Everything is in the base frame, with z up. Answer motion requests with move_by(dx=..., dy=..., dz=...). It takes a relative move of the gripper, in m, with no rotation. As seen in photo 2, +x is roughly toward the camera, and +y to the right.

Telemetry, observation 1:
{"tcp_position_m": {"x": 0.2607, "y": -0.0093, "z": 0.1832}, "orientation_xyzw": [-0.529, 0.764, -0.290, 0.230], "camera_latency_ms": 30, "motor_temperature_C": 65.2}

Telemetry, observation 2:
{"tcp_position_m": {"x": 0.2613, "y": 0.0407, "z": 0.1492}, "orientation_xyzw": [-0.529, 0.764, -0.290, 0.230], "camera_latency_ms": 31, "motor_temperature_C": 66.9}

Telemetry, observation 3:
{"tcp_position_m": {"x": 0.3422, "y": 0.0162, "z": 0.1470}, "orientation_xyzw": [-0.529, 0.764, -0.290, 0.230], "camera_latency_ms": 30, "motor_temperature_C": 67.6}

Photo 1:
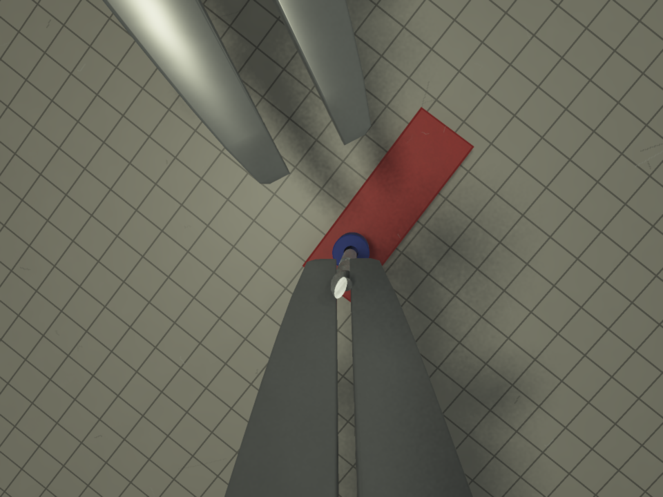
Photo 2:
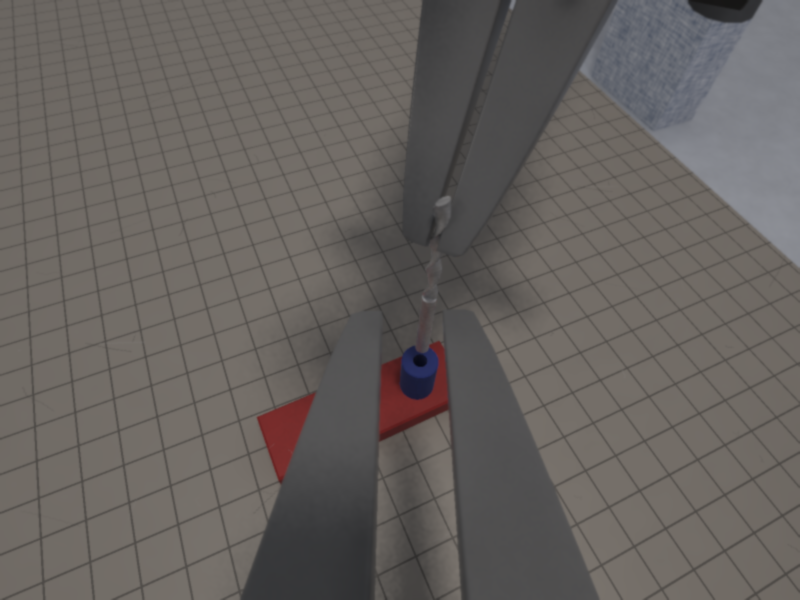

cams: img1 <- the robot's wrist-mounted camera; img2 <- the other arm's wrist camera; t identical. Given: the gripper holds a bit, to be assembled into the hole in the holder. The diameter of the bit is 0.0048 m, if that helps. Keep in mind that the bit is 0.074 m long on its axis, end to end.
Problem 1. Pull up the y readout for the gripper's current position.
0.0162

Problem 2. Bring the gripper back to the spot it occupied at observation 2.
move_by(dx=-0.0809, dy=0.0245, dz=0.0022)

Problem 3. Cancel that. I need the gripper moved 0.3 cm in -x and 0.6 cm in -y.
move_by(dx=-0.0030, dy=-0.0060, dz=0.0000)

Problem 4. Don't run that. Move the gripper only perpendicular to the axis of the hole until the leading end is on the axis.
move_by(dx=0.0000, dy=0.0001, dz=0.0000)
